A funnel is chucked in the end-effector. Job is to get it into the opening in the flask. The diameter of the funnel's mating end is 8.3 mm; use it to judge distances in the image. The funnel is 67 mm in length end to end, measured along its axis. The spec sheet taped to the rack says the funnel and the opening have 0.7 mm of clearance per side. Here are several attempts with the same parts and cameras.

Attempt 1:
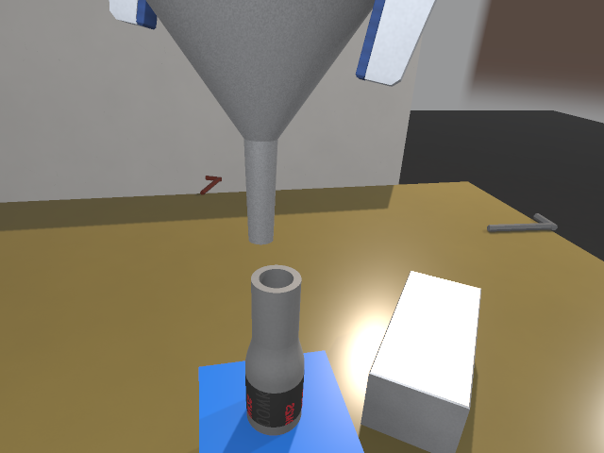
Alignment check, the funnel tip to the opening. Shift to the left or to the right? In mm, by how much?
Right, 4.3 mm

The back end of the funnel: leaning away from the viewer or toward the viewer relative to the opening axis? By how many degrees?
Away, 4 deg

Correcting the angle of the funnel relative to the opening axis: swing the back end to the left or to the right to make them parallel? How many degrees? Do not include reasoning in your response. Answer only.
0 deg

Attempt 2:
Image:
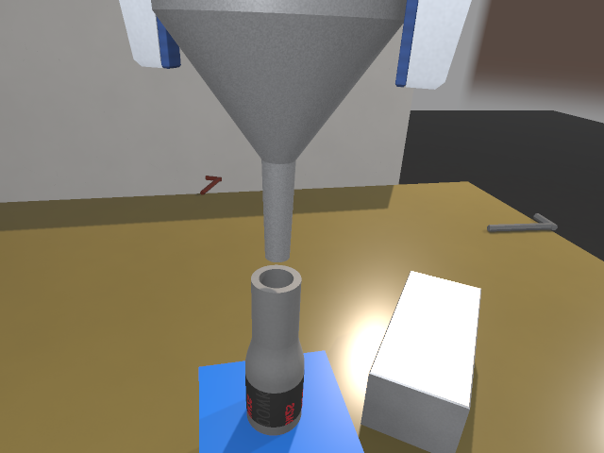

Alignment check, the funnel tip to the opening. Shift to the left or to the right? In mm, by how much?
Left, 0.2 mm

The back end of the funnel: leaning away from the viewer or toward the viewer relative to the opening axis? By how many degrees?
0 deg

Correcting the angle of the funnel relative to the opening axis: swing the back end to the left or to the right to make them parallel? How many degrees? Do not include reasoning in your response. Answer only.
0 deg

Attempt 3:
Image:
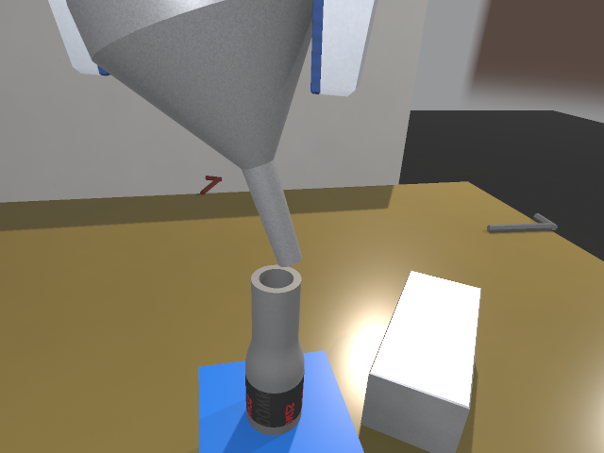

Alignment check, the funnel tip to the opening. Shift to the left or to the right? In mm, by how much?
Left, 3.7 mm

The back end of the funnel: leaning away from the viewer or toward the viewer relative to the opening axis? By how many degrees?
Away, 5 deg

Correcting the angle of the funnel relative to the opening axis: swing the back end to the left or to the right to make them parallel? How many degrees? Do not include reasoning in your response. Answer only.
Right, 18 deg

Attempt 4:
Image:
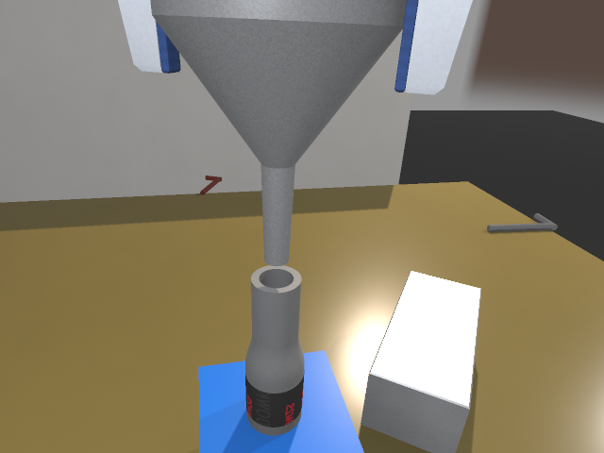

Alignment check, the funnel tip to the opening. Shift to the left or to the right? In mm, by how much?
0.0 mm

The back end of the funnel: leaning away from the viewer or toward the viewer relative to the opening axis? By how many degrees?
0 deg

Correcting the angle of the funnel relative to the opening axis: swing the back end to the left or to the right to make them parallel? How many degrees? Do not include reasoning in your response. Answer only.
0 deg

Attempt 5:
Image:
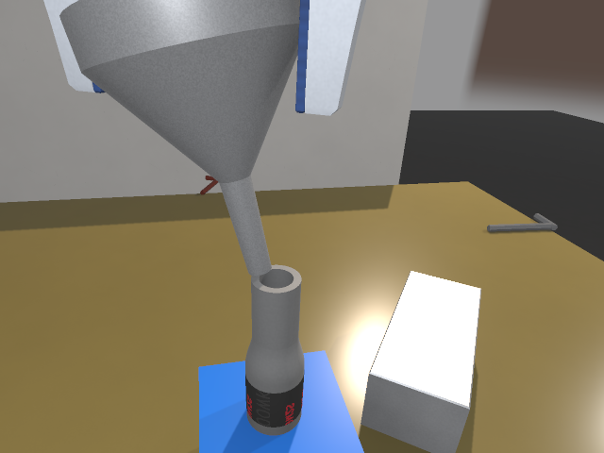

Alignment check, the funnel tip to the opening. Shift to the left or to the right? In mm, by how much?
Right, 4.5 mm

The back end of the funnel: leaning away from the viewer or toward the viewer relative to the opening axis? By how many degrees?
Away, 5 deg

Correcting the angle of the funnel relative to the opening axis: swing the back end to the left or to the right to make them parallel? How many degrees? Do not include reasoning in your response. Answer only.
Right, 13 deg

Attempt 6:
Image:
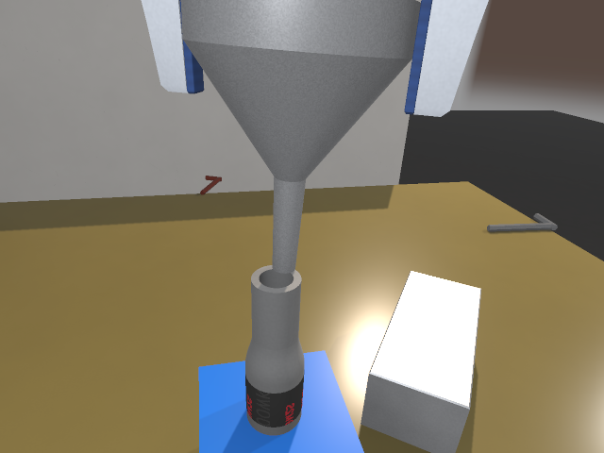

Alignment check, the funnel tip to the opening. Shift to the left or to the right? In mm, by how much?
Left, 2.1 mm

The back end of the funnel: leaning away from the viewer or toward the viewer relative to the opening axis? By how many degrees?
Away, 1 deg

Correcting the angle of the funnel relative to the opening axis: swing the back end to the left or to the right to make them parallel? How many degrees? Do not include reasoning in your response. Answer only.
Left, 2 deg

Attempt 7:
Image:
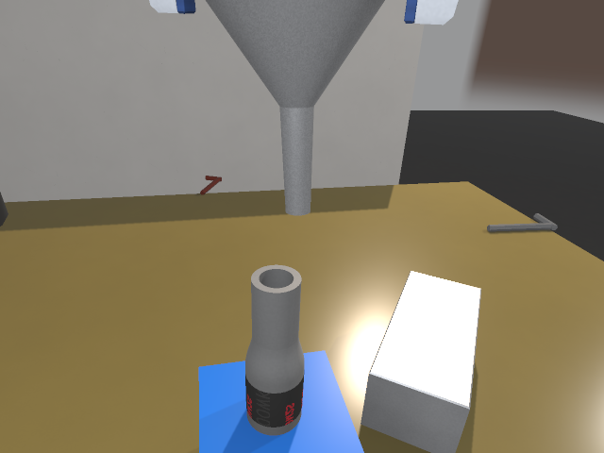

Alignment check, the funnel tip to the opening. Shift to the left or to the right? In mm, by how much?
Left, 5.4 mm

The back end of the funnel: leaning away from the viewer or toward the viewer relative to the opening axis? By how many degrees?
Away, 4 deg

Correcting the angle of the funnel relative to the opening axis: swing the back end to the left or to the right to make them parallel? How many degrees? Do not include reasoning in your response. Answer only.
Right, 3 deg

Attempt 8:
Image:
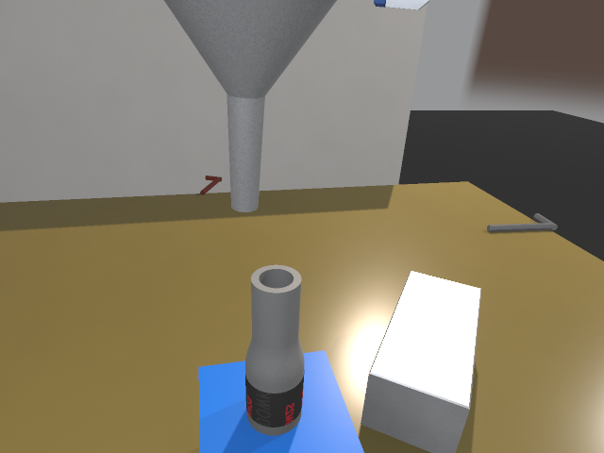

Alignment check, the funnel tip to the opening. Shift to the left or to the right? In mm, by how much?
Right, 8.2 mm

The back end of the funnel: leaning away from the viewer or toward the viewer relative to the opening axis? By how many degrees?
Toward, 3 deg

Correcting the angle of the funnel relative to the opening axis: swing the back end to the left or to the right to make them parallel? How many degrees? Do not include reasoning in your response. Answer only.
Left, 2 deg
